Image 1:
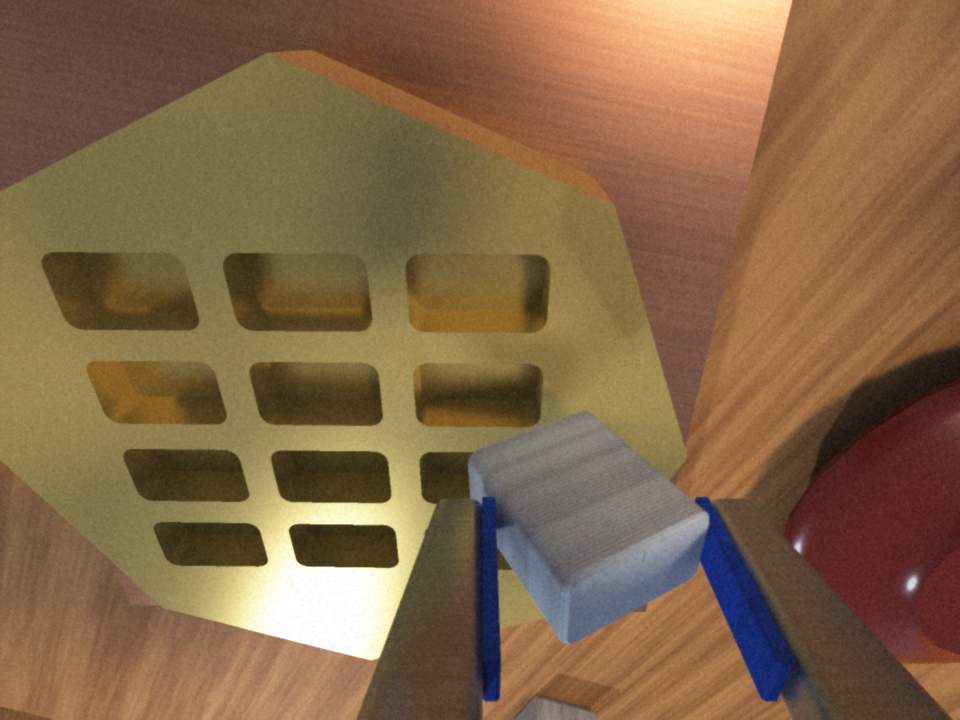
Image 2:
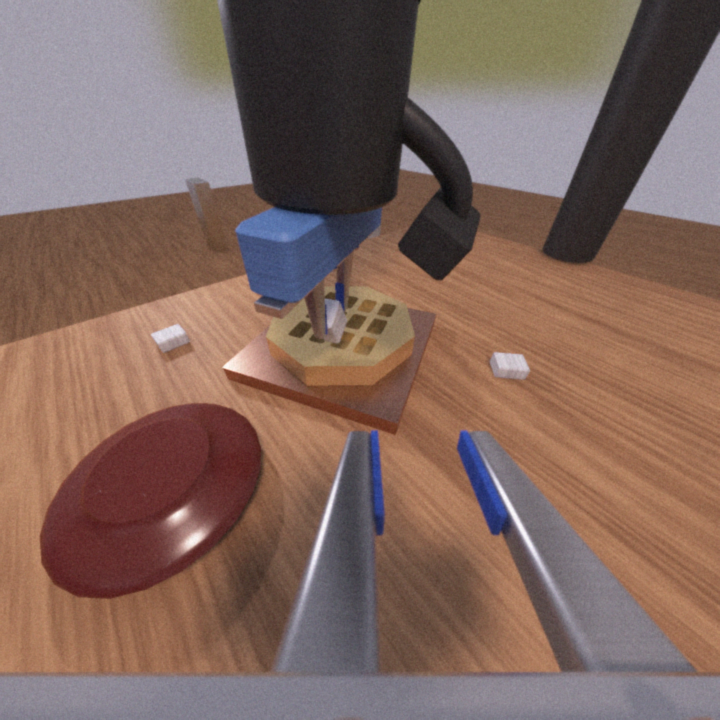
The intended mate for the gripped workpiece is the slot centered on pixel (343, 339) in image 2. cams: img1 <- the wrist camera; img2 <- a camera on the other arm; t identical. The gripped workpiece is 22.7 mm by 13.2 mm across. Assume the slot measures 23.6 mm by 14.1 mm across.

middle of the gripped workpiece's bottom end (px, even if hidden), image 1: (530, 458)
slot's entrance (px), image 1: (478, 396)
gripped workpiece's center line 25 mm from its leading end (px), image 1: (633, 573)
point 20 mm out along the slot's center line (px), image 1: (475, 469)
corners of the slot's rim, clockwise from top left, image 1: (412, 363), (544, 364), (539, 427), (416, 426)
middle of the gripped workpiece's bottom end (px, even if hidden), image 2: (336, 330)
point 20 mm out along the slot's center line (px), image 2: (342, 320)
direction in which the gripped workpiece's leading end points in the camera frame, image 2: [0.16, 0.37, 0.91]
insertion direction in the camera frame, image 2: [-0.01, 0.75, 0.67]
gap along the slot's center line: 0.015 m
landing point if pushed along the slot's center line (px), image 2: (336, 345)
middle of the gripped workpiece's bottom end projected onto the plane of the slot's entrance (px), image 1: (525, 403)

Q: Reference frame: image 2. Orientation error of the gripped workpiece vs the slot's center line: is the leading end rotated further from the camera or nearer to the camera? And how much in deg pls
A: further, 25 deg

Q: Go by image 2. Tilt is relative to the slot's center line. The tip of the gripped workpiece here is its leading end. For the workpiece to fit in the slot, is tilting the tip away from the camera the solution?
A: No

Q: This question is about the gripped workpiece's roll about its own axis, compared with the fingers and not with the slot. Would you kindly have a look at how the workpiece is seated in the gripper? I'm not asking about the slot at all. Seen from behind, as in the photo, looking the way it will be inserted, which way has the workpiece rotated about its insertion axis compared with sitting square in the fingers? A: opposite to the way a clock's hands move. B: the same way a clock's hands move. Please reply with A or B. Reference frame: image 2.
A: A

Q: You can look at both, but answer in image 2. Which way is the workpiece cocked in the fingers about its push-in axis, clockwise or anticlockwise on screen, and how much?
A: anticlockwise, 3°

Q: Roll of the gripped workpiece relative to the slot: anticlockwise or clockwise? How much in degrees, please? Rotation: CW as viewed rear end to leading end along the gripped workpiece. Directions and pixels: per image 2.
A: anticlockwise, 3 deg

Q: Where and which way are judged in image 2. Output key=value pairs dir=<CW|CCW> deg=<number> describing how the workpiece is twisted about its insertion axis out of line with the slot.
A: dir=CCW deg=3

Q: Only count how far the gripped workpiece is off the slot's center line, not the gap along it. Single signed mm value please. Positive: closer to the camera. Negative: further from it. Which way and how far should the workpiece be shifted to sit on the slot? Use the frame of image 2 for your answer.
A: -7

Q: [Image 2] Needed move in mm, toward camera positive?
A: -7 mm
